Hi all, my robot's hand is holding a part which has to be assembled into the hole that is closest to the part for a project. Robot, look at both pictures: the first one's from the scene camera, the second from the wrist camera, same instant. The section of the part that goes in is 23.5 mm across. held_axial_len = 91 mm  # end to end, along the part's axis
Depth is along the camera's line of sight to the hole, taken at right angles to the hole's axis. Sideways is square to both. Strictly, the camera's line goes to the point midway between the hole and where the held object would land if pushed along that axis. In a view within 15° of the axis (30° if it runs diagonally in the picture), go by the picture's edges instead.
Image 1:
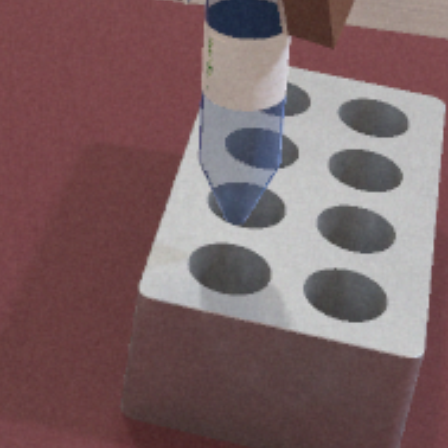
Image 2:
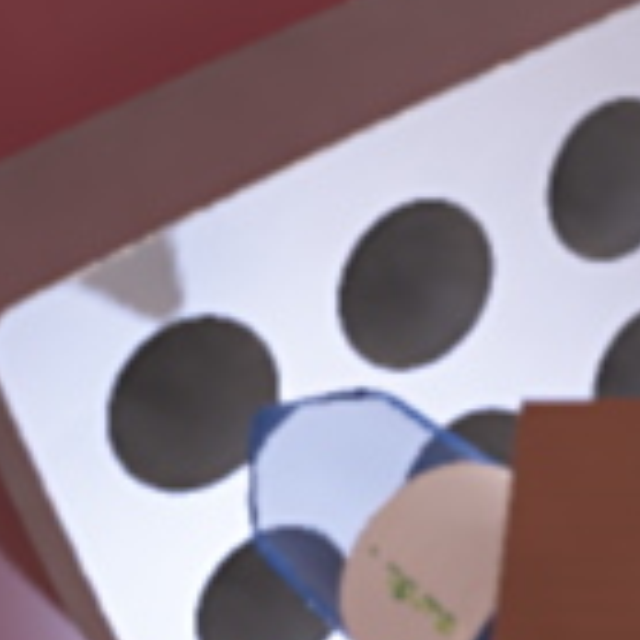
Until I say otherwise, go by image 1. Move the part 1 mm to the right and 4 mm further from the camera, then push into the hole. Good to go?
No. That move goes the wrong way. Swing the part's back end 6 degrees to the right, pivoting on its tip. Shift the part 1 mm to the right and 4 mm nearer to the camera. Then push it straight in.
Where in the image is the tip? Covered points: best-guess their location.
(235,219)
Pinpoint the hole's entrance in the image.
(229,268)
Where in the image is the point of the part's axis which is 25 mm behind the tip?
(240,147)
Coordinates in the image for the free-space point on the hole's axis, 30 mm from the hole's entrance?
(245,184)
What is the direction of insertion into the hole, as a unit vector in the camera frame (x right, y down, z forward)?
[-0.12, 0.87, 0.48]
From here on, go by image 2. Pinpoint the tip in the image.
(272,426)
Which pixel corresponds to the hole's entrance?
(195,406)
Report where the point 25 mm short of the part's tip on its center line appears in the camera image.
(361,502)
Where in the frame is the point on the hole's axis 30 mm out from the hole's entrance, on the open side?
(302,506)
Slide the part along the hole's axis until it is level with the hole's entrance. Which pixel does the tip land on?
(221,382)
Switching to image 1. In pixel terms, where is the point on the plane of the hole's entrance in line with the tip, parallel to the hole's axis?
(228,259)
